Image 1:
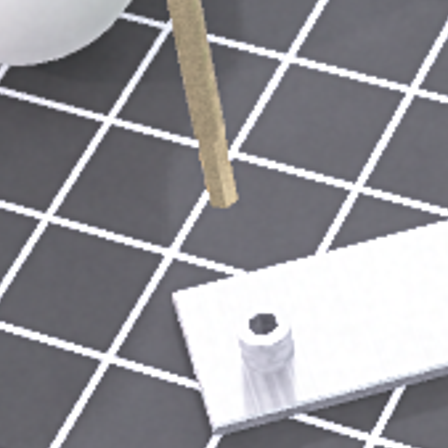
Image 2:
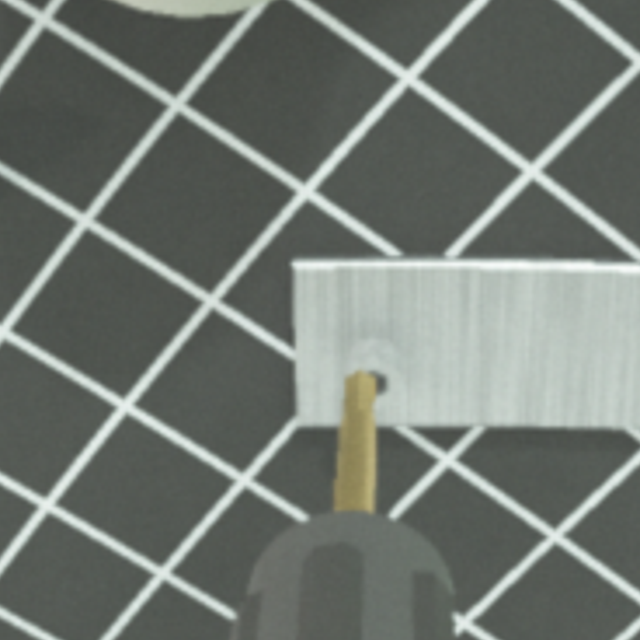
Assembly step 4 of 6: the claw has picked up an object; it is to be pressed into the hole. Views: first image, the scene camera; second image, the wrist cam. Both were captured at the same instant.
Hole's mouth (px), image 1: (262, 323)
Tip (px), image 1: (223, 199)
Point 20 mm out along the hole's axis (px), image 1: (241, 208)
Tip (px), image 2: (360, 384)
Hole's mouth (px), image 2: (373, 384)
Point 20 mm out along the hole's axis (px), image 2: (370, 478)
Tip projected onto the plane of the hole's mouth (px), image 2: (362, 323)
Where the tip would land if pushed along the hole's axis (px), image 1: (238, 277)

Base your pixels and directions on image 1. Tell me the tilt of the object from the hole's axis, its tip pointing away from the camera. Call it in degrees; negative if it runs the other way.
-5.3

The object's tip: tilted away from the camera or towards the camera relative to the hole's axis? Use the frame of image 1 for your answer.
Towards

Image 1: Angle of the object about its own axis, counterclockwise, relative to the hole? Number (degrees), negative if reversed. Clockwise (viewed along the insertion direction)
0.0

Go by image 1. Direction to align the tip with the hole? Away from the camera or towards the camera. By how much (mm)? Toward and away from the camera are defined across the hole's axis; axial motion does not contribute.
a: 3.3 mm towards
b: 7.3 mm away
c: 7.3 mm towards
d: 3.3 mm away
c

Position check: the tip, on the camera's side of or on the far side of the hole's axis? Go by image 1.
Far side
